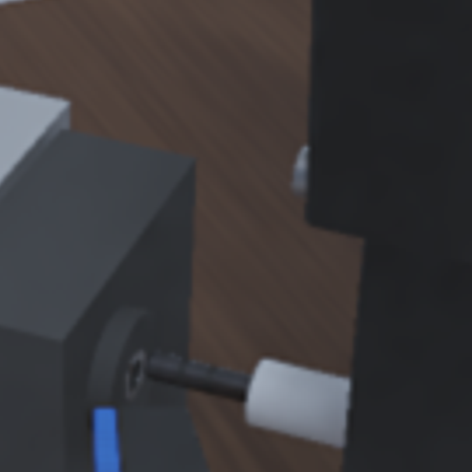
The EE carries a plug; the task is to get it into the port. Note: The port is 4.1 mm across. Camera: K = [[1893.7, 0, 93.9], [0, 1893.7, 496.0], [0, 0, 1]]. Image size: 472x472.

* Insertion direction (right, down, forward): [-0.92, -0.26, 0.30]
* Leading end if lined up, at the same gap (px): x=147, y=378
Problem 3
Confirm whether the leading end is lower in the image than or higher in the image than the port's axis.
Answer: Higher
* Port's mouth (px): x=134, y=375
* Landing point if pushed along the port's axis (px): x=135, y=360
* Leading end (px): x=148, y=364
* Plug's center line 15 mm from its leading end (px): x=265, y=393
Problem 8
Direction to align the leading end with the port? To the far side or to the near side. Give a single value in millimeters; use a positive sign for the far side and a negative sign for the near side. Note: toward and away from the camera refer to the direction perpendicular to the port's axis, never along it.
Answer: +1.2
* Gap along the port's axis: 1.7 mm
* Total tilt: 0°
